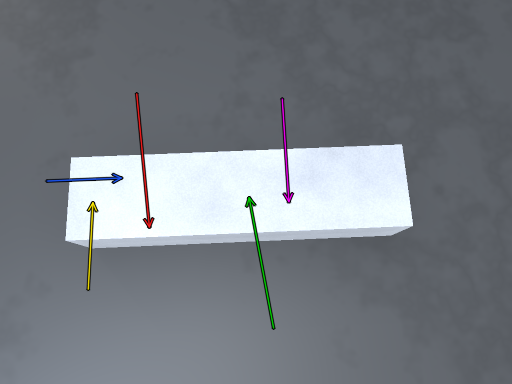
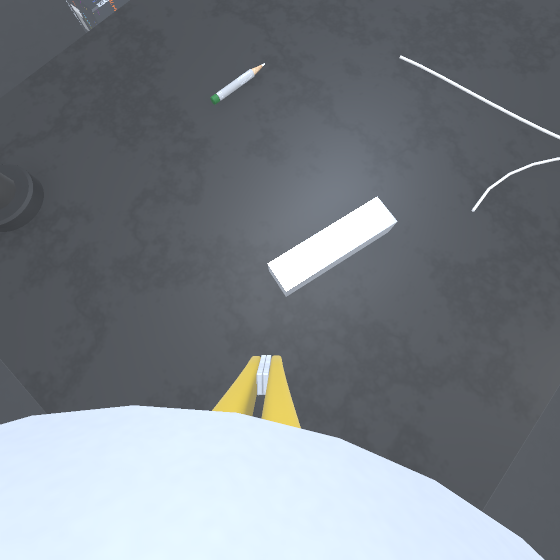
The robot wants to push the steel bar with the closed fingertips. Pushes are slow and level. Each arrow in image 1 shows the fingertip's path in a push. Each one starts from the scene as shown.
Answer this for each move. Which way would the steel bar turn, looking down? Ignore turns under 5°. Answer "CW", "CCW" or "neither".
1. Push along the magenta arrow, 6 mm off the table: CW
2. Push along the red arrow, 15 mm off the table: CCW
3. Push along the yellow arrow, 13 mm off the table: CW
